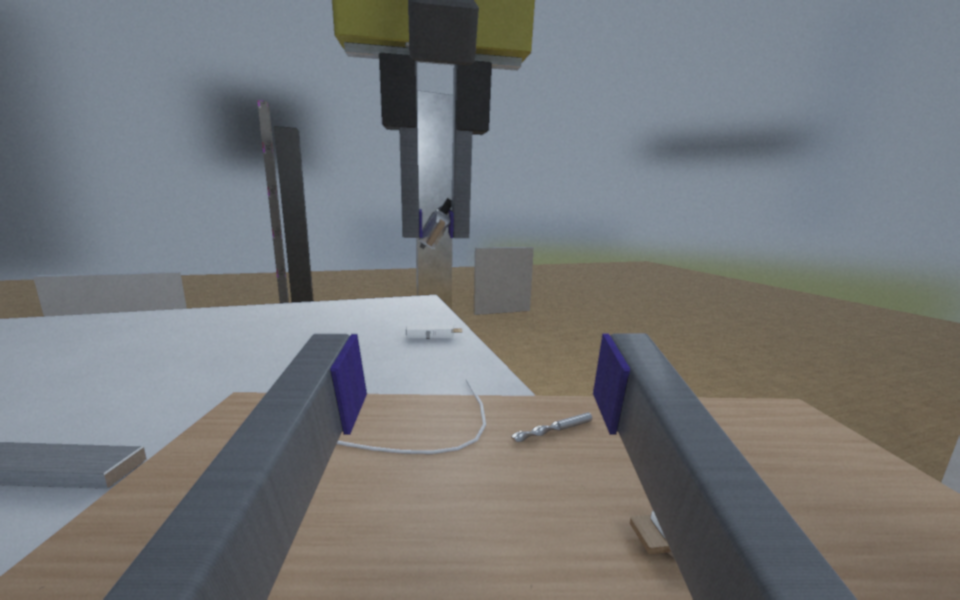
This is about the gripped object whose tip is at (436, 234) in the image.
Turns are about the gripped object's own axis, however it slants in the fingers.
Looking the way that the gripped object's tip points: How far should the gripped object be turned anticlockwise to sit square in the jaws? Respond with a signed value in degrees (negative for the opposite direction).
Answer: -31

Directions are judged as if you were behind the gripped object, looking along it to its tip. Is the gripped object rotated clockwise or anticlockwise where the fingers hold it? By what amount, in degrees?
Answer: 31 degrees anticlockwise

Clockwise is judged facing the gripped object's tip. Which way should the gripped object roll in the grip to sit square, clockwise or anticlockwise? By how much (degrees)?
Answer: 31 degrees anticlockwise

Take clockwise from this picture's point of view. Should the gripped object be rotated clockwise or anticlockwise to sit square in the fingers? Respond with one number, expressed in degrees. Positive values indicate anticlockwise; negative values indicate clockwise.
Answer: 31
